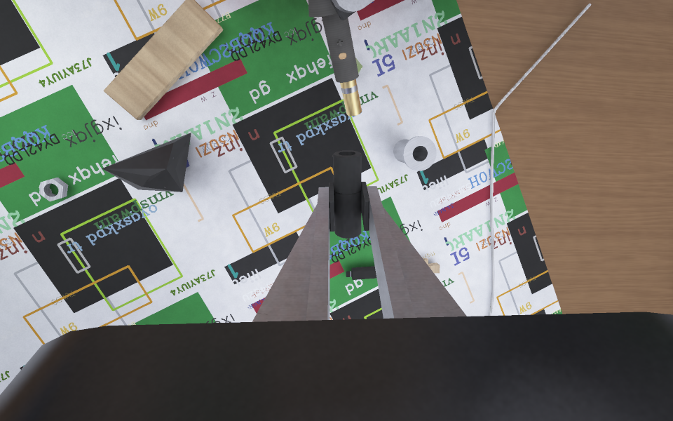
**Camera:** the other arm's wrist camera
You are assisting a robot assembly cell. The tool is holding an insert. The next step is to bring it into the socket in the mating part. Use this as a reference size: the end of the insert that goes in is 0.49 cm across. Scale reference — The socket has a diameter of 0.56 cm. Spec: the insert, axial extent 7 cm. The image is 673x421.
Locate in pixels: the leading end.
(354, 112)
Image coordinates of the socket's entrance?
(347, 153)
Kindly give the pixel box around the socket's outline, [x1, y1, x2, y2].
[338, 151, 355, 155]
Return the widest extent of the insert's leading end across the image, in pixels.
16 px
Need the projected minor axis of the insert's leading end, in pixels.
6 px
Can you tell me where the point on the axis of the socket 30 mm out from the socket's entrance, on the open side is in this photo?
(345, 53)
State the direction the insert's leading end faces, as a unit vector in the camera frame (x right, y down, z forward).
[0.22, 0.79, 0.57]
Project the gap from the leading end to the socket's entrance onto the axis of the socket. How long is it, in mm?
12.6 mm
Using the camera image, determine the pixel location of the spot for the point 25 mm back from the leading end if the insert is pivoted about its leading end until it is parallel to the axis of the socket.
(353, 24)
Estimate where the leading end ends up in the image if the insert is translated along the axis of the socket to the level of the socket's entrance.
(354, 152)
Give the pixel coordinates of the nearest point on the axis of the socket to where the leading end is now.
(346, 113)
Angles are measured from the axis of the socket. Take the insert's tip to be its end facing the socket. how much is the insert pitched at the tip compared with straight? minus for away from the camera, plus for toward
-14°
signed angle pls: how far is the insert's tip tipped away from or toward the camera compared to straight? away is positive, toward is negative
+14°
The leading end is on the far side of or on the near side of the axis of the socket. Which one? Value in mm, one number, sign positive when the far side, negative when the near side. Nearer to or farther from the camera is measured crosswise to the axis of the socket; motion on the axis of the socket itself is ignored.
+0.9
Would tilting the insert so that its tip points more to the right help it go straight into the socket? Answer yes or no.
no
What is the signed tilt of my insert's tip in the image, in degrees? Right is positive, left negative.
11°
